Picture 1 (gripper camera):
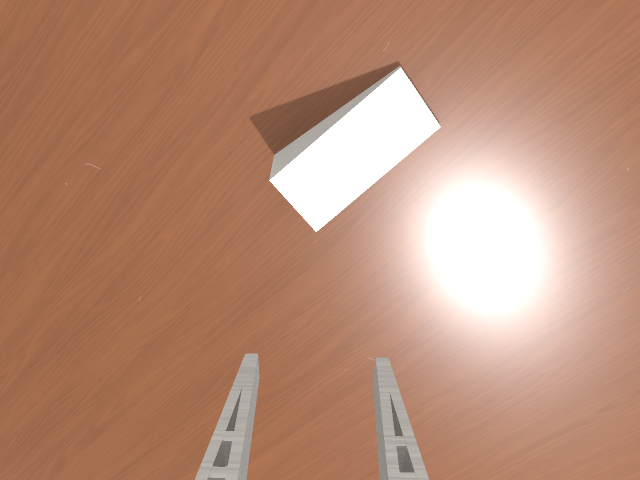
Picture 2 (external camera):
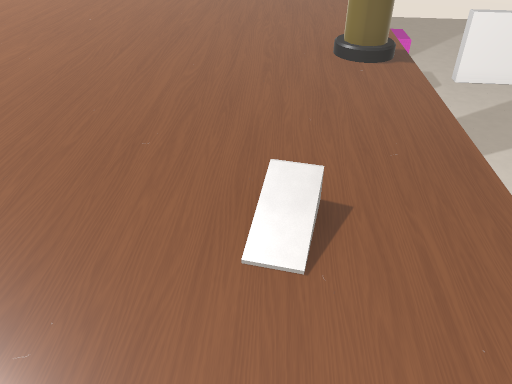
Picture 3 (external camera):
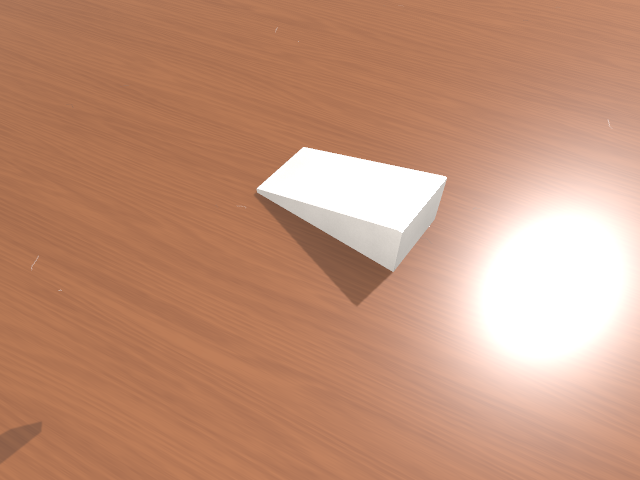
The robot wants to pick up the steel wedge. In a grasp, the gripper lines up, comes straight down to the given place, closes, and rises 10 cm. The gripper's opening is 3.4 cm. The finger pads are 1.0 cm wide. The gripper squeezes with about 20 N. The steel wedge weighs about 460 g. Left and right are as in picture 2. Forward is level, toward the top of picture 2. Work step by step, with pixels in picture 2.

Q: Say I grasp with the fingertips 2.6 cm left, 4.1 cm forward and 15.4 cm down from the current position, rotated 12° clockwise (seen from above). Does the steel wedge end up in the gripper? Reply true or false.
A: Open fingertips: [254, 172] and [292, 163]
Their height above the table: 2.2 cm
Way in: clear.
The fingers overlap it by 0.9 cm from their tips.
They meet a corner or a slope.
That's too steep for friction to hold.
Answer: false
